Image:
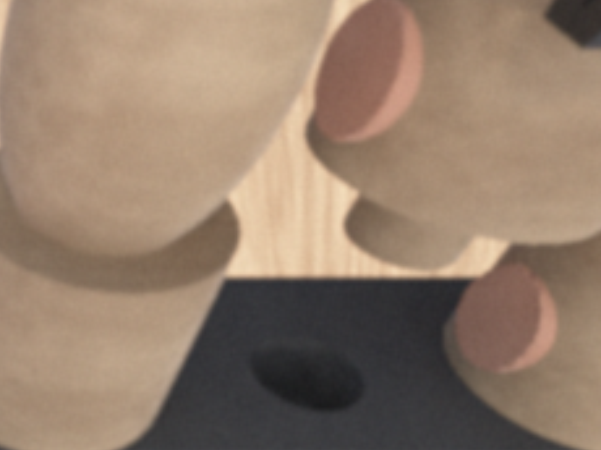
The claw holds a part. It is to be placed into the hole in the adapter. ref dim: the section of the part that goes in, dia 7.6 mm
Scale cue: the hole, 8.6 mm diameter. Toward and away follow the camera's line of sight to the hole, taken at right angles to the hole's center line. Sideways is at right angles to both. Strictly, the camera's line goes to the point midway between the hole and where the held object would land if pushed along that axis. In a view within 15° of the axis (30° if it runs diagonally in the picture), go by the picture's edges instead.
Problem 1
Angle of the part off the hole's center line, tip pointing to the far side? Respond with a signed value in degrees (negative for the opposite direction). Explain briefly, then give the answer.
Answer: If it were straight, the part would be seen about 61° from end-on
It's seen about 64° from end-on
Its back end leans 64 - 61 = 3° to the far side, so its tip points to the near side
Answer: -3

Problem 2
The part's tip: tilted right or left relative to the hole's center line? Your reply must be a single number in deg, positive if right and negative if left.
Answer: 0

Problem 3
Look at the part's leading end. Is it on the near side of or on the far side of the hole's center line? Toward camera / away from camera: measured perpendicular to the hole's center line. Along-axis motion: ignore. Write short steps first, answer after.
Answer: Tip at (397, 240), hole at (305, 372)
Gap along the axis ≈ 11.9 mm
Pushed straight in, it lands at (315, 362)
Its miss has a component of 13.1 px to the far side
Scale that way ≈ 7.94 px/mm
Offset = 13.1 / 7.94 = 1.6 mm
Answer: Far side

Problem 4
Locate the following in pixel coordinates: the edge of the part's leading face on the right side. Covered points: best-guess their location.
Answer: (455, 263)

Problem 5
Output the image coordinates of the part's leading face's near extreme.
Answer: (382, 263)

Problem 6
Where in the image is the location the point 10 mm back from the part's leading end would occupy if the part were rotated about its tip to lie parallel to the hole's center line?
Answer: (488, 104)
